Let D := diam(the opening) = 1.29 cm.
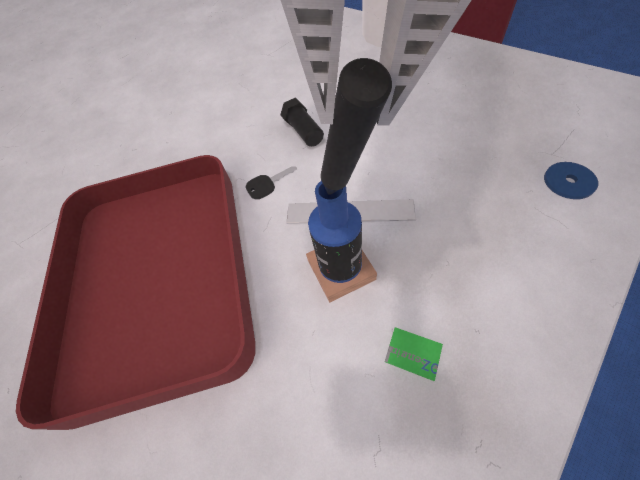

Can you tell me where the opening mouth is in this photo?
(330, 189)
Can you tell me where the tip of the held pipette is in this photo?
(329, 192)
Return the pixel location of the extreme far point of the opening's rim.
(329, 180)
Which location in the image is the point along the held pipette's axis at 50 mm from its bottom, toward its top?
(342, 153)
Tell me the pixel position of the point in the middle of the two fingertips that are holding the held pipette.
(353, 116)
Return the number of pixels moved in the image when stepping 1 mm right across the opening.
1.9
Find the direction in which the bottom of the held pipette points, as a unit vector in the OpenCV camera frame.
[-0.06, 0.14, 0.99]
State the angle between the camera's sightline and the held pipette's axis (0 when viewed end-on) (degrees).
17.1°
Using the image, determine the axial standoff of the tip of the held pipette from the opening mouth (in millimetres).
1 mm
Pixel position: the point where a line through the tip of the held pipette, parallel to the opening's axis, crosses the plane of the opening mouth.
(329, 193)
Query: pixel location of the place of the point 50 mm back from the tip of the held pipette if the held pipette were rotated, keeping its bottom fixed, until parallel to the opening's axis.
(318, 109)
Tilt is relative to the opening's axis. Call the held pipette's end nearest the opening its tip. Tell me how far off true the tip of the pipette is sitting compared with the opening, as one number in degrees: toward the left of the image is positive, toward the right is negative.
7.6°
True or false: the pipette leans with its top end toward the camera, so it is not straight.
True
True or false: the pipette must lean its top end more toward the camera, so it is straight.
False
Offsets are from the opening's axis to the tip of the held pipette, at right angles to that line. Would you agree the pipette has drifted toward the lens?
Yes
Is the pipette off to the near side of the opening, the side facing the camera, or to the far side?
near
